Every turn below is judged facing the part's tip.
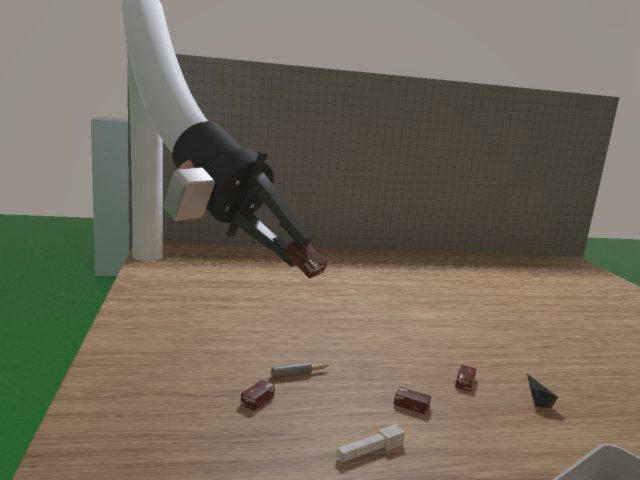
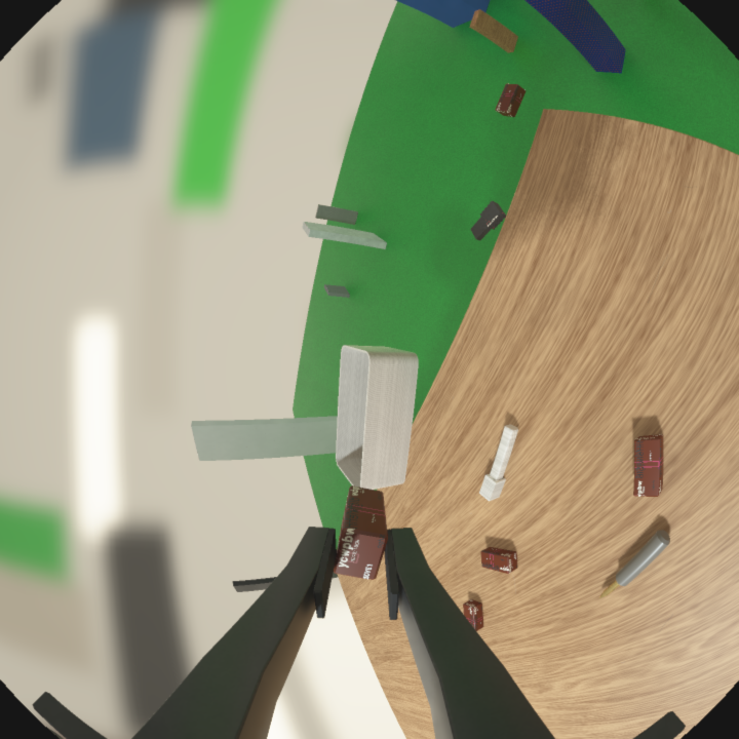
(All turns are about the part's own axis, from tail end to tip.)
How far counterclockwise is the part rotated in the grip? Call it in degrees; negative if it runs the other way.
12
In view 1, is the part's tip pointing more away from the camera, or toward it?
Toward
